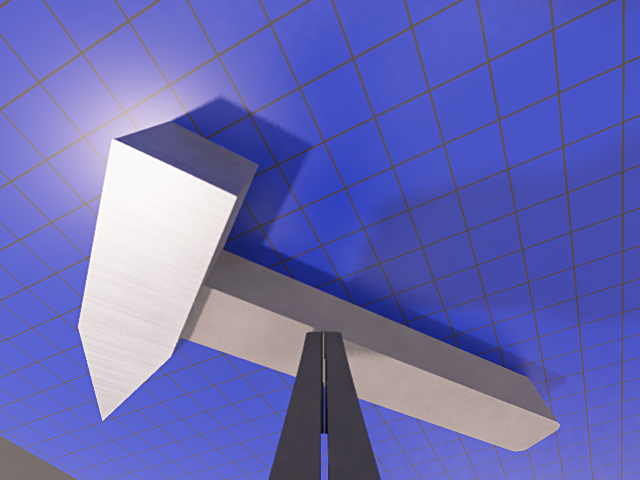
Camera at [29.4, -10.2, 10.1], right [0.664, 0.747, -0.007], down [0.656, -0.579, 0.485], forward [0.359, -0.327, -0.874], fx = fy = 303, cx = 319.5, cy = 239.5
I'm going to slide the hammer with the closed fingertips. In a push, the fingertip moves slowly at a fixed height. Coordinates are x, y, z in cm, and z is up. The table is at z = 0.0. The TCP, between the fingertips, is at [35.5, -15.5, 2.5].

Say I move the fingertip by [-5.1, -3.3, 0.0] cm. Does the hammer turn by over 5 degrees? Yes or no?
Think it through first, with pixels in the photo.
The push goes from [323, 335] to [143, 297].
In the photo, it goes mostly left.
The center of mass is at [184, 283]. Projected to the push's height, it's at [171, 302].
The push's line passes through the center of mass.
Pushing left, through the center of mass, slides it with almost no turn.
Answer: No
